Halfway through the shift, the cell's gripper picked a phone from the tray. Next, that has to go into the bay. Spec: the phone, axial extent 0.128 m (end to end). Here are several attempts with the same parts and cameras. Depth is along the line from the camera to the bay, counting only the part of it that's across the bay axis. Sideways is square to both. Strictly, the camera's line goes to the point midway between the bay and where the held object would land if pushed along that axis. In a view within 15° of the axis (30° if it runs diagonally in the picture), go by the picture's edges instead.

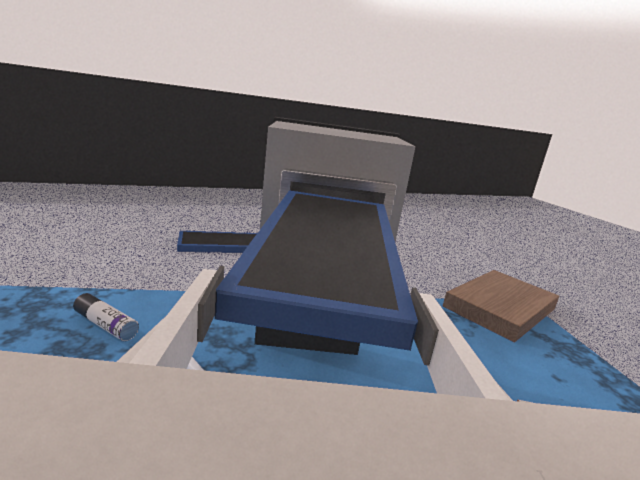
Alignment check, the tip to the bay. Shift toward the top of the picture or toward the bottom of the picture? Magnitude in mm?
Up, 2.3 mm
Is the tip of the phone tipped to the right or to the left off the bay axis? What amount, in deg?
Right, 5°
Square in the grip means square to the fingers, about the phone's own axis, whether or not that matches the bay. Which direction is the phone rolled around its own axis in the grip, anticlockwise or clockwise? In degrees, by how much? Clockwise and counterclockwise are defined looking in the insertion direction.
0°
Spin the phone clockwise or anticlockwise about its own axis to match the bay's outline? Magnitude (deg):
0°
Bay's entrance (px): [337, 196]
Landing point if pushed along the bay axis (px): [334, 200]

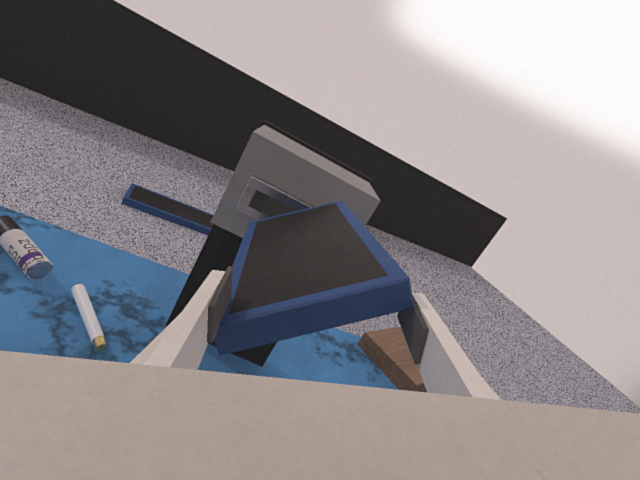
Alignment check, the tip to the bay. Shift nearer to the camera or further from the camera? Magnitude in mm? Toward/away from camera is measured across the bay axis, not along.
Further, 4.4 mm
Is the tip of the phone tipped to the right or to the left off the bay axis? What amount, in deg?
Left, 4°
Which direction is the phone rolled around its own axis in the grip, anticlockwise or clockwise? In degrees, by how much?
Anticlockwise, 20°
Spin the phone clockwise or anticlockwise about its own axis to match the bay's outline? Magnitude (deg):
Clockwise, 41°
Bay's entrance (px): [294, 219]
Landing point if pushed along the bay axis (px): [298, 213]

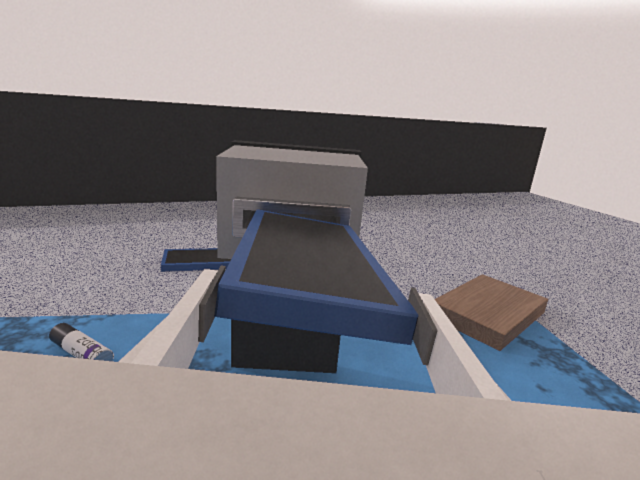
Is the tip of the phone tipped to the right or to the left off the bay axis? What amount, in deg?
Left, 3°
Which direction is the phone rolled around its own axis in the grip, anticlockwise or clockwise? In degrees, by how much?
Clockwise, 4°
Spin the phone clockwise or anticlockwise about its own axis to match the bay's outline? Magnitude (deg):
Anticlockwise, 7°
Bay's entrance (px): [291, 222]
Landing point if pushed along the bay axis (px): [302, 223]

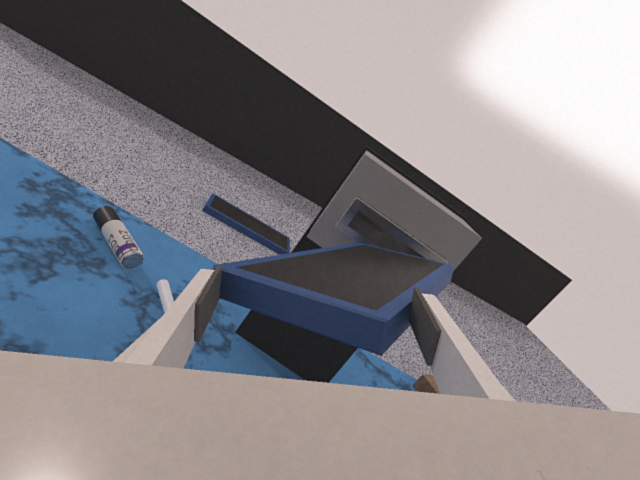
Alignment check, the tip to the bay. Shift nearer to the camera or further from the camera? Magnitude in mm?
Nearer, 5.1 mm
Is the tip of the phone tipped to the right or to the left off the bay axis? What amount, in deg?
Right, 15°
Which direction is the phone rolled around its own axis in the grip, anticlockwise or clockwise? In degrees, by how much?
Clockwise, 3°
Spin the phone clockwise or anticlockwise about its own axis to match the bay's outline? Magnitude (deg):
Clockwise, 27°
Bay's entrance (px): [391, 245]
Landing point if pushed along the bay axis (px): [400, 251]

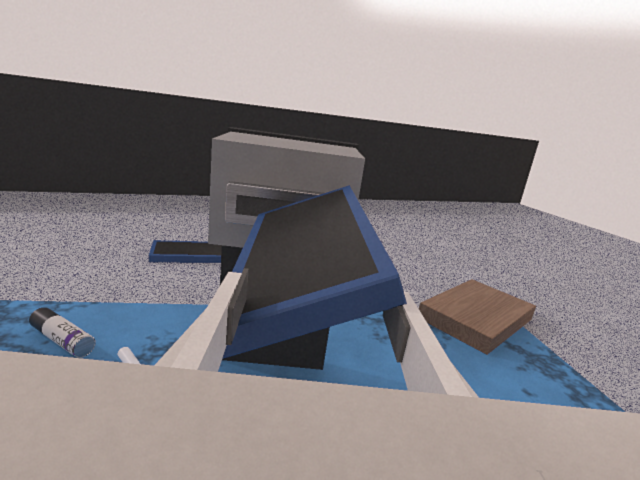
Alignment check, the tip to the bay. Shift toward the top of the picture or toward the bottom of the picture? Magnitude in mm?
Down, 2.0 mm
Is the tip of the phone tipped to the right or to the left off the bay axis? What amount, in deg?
Left, 1°
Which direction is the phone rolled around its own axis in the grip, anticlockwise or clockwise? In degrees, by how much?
Anticlockwise, 25°
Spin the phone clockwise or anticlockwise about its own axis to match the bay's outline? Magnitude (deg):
Clockwise, 25°
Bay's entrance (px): [285, 210]
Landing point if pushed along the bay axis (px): [306, 206]

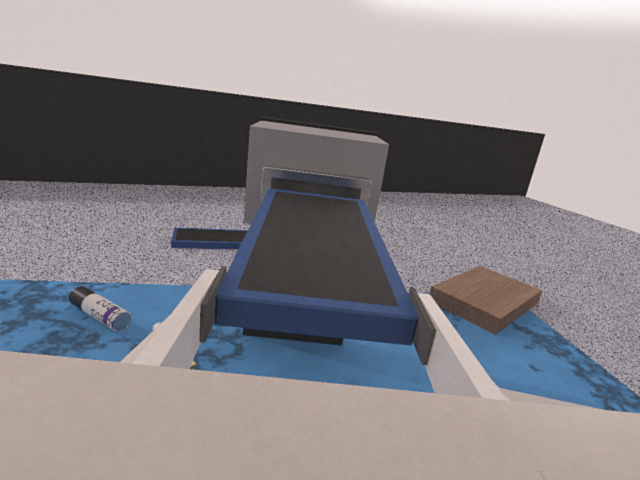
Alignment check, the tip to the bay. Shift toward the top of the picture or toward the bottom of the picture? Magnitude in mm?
0.0 mm
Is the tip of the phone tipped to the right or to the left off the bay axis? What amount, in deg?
0°
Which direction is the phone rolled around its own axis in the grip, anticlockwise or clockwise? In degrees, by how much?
0°
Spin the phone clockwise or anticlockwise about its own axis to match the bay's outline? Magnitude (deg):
0°
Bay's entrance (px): [315, 191]
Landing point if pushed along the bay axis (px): [315, 191]

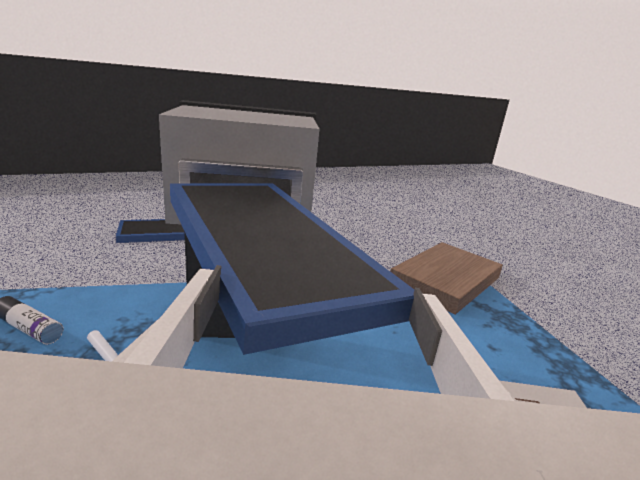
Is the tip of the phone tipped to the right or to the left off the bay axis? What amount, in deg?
Left, 20°
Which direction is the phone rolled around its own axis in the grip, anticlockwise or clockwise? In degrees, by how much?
0°
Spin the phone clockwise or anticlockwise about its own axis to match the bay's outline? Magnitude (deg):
Anticlockwise, 2°
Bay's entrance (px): [241, 185]
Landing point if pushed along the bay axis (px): [227, 184]

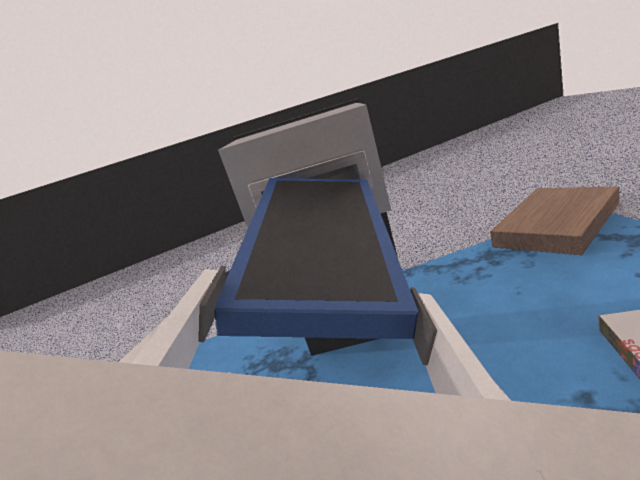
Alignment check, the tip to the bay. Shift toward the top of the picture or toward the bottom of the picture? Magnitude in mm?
Down, 1.0 mm
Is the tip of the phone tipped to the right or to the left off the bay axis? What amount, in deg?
Right, 1°
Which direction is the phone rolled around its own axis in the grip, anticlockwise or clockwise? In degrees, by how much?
Anticlockwise, 6°
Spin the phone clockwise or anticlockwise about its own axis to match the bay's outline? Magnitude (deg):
Anticlockwise, 17°
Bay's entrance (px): [311, 187]
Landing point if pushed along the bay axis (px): [318, 185]
